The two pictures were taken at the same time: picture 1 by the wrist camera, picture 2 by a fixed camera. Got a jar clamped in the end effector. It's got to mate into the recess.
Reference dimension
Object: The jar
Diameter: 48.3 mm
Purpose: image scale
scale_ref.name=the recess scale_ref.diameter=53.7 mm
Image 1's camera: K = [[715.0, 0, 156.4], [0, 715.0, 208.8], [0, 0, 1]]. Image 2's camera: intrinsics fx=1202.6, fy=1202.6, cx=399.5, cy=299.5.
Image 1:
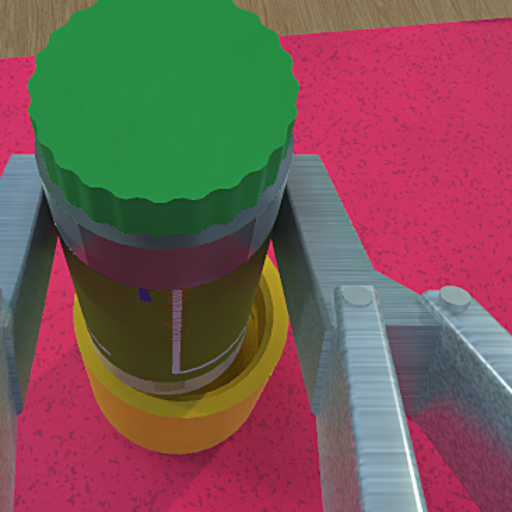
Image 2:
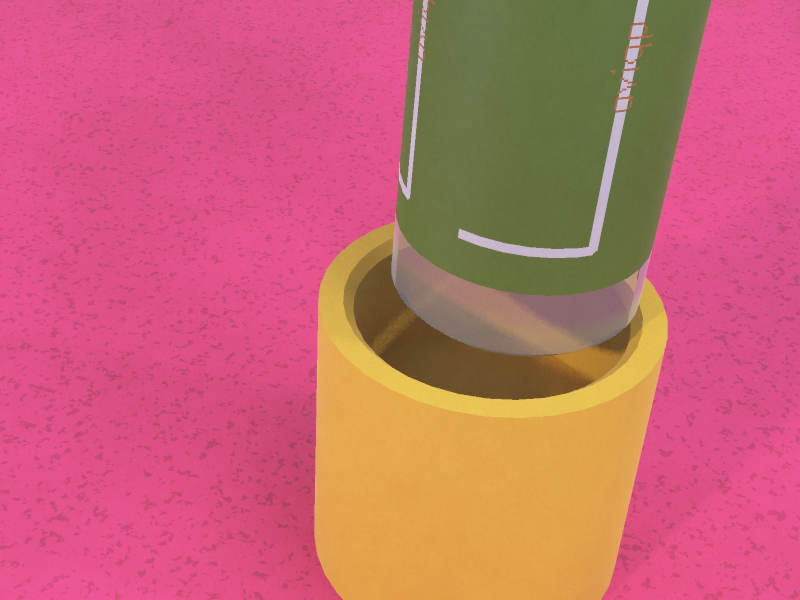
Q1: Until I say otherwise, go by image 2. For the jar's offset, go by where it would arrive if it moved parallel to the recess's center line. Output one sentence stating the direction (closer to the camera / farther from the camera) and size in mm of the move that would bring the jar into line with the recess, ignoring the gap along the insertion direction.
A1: Move it 4.5 mm closer to the camera.
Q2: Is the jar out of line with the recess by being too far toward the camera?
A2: No
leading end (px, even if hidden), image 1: [166, 317]
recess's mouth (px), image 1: [180, 308]
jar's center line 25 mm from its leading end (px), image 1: [166, 286]
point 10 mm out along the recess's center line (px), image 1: [181, 296]
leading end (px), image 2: [514, 284]
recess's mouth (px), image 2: [492, 302]
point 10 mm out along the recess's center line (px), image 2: [497, 259]
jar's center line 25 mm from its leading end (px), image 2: [531, 173]
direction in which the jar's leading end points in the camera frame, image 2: [-0.07, 0.80, 0.59]
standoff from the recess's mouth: 1.7 mm
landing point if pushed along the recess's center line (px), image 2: [513, 291]
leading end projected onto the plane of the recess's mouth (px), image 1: [166, 319]
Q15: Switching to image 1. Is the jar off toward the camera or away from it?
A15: toward
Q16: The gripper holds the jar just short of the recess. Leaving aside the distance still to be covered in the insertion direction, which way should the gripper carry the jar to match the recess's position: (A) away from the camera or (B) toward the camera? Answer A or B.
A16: A
